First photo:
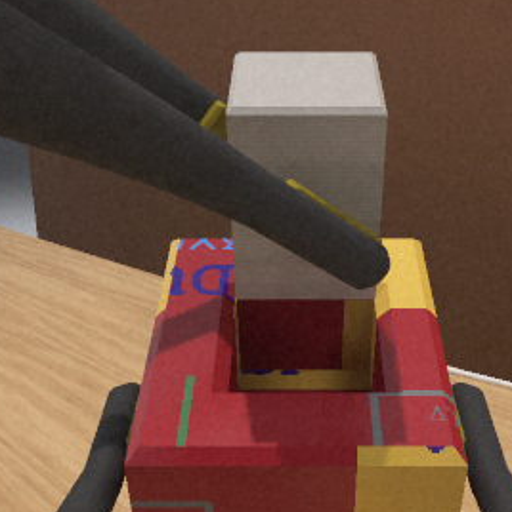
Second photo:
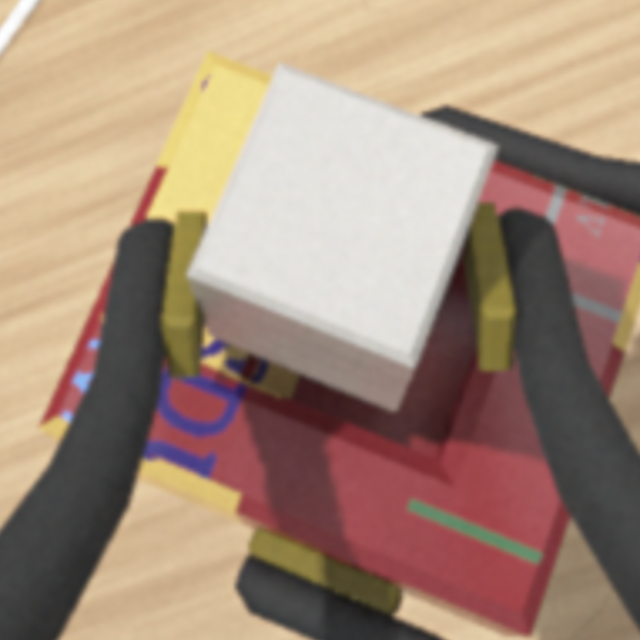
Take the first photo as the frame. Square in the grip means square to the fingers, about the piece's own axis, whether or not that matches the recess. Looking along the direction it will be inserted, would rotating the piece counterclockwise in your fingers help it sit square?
Yes
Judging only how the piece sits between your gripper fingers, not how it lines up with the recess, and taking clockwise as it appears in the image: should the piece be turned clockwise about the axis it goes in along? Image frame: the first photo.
No
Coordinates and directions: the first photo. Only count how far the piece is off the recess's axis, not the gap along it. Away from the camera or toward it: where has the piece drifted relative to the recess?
Away from it
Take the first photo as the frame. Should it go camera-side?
Yes.
